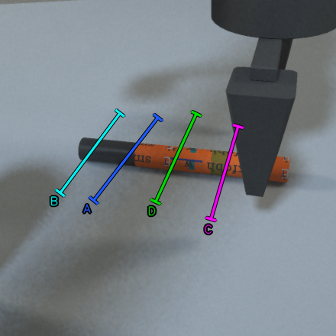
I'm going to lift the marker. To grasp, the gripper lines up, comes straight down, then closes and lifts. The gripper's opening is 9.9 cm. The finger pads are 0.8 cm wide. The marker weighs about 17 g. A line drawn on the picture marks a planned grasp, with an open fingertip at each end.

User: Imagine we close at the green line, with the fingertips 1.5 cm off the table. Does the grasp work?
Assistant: No.
